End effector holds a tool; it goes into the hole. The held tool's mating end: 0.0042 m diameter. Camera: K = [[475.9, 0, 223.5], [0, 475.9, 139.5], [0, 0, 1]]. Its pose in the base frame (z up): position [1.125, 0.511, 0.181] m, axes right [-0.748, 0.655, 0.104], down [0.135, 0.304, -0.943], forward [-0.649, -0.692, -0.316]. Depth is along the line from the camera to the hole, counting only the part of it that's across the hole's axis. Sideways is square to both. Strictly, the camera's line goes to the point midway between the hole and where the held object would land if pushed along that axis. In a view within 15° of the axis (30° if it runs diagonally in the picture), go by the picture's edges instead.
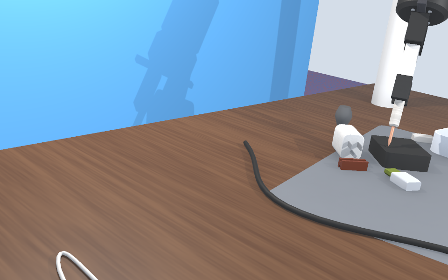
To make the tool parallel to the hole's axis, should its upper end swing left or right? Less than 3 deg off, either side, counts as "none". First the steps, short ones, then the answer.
Leading end at (388, 146)
50 mm back along its center line: (397, 110)
If it were straight, that would be at (396, 110)
The difference has a component of 1.0 px right
At about 0.8 px/mm, that's 1.0 / 0.8 = 1.2 mm
Its upper end leans asin(1.2 / 50) = 1° that way, so its leading end points left
Answer: none
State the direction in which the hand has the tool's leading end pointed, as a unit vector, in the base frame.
[0.42, 0.19, -0.89]
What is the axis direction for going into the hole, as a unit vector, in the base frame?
[0.00, 0.00, -1.00]
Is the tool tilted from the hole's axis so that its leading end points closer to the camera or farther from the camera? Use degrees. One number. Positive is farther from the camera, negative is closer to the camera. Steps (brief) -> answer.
If it were straight, the tool would be seen about 74° from end-on
It's seen about 102° from end-on
Its upper end leans 102 - 74 = 28° farther from the camera, so its leading end points closer to the camera
Answer: -28
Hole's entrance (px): (387, 145)
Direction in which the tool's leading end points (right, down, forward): [-0.29, 0.95, -0.13]
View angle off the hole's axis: 74 deg
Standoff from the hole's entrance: 0.3 mm
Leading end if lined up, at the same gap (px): (387, 145)
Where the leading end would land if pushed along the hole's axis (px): (388, 146)
